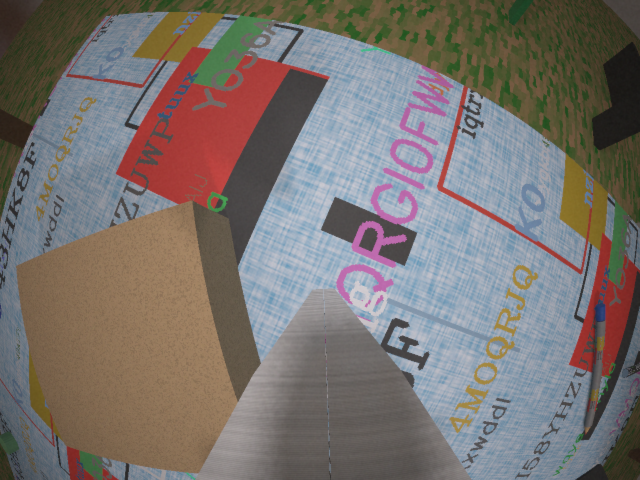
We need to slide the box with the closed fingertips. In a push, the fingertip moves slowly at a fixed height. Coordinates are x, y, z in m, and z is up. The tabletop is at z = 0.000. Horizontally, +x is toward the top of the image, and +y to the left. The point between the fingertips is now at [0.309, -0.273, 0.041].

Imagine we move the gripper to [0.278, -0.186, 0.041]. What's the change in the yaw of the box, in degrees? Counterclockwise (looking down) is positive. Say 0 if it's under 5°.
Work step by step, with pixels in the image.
The push goes from [323, 293] to [150, 345].
In the image, it goes mostly left.
The center of mass is at [122, 352]. Projected to the push's height, it's at [106, 358].
The push's line passes through the center of mass.
Pushing left, through the center of mass, slides it with almost no turn.
Answer: 0

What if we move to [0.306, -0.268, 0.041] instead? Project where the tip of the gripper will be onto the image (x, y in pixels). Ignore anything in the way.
[313, 299]

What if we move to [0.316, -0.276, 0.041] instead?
[332, 276]

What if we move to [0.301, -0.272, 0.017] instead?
[322, 303]
